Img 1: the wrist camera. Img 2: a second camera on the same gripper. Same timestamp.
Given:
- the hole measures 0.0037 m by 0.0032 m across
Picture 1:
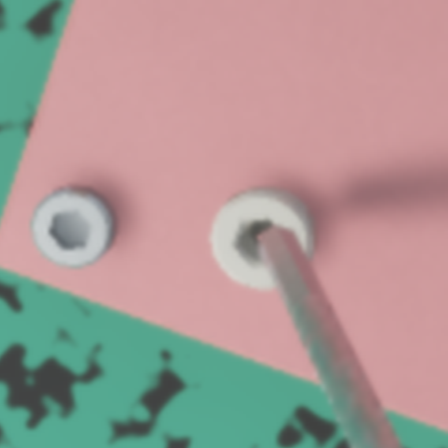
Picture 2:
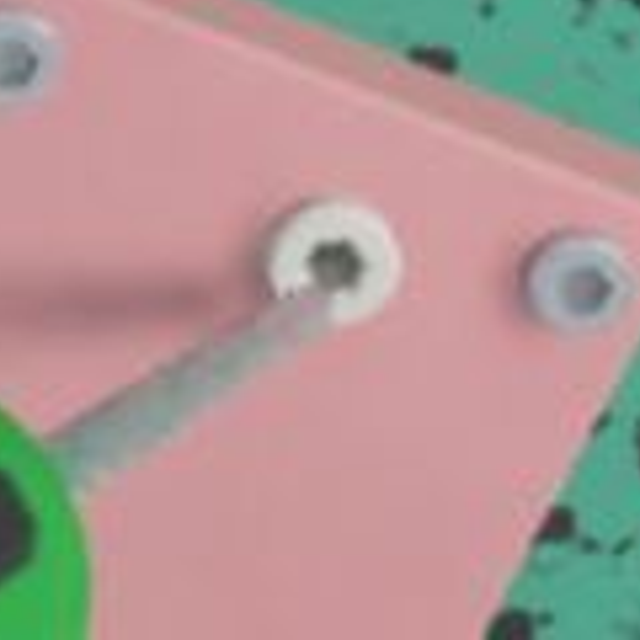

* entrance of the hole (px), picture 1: (261, 241)
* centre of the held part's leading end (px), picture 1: (276, 240)
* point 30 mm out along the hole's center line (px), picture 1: (169, 353)
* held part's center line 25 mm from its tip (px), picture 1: (369, 433)
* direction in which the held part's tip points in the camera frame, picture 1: [-0.43, -0.53, 0.73]
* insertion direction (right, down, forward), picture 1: [-0.04, -0.25, 0.97]
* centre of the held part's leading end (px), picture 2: (311, 307)
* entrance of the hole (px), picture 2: (333, 270)
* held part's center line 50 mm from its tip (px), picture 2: (52, 473)
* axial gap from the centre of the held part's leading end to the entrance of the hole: 2.8 mm
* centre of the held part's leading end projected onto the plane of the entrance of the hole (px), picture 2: (302, 282)
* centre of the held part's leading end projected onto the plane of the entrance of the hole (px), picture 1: (283, 231)
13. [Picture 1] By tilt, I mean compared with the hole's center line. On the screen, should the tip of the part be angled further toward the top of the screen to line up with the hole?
No
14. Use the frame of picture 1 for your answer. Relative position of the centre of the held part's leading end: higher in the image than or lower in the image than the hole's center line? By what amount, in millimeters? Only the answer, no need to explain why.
higher, 0.8 mm
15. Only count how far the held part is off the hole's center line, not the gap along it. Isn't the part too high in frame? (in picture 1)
Yes
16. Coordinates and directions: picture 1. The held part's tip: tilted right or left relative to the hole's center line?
left
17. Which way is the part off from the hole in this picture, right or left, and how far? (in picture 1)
Right, 1.7 mm
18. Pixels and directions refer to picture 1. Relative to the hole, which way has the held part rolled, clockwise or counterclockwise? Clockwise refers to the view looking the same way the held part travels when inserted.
counterclockwise
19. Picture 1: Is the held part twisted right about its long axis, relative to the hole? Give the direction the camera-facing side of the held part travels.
no
